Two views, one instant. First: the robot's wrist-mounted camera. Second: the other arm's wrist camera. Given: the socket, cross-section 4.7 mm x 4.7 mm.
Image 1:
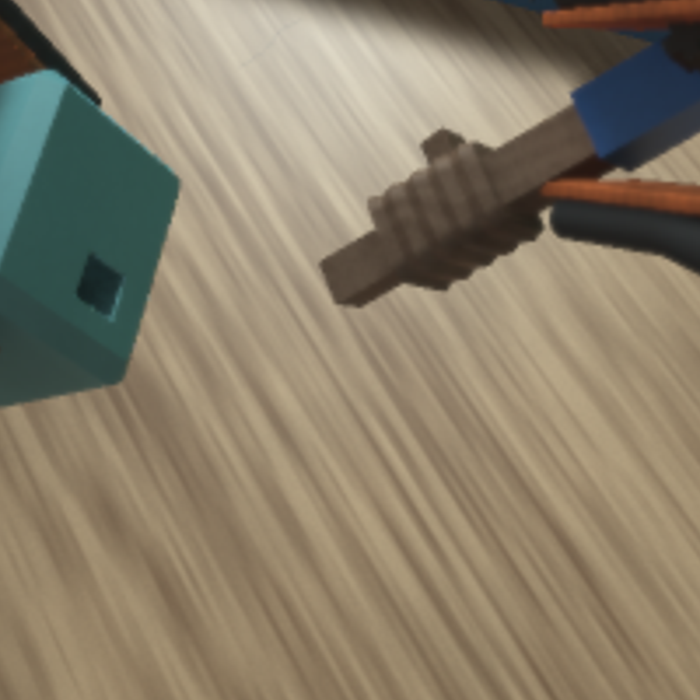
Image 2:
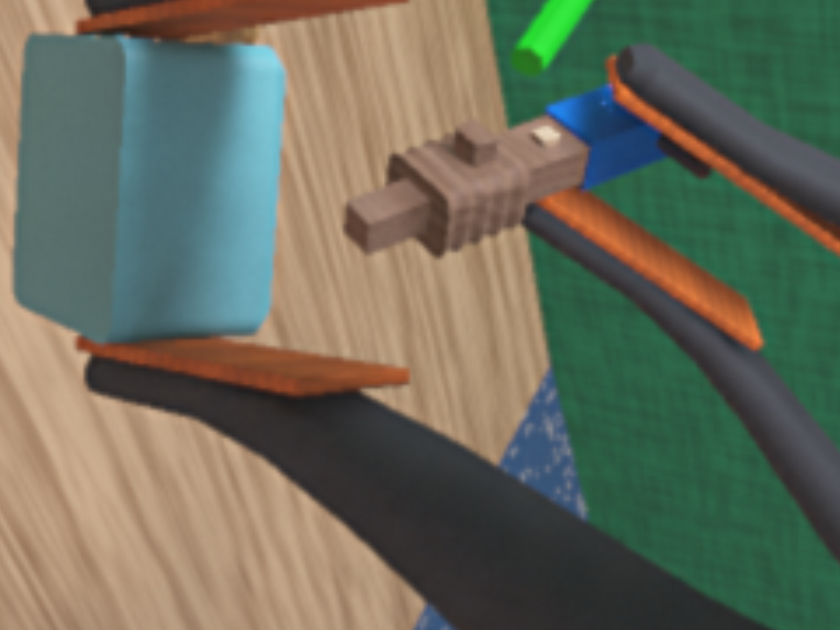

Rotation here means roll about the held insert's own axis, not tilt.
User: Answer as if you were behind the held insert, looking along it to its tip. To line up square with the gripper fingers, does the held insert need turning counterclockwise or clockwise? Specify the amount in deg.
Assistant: Counterclockwise, 13.0°
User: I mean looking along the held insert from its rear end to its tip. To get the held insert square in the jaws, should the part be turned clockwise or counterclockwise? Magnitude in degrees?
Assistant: Counterclockwise, 13.0°
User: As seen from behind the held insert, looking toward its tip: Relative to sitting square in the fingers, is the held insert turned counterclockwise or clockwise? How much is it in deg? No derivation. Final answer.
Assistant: Clockwise, 13.0°
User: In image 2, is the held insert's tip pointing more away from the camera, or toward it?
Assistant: Toward
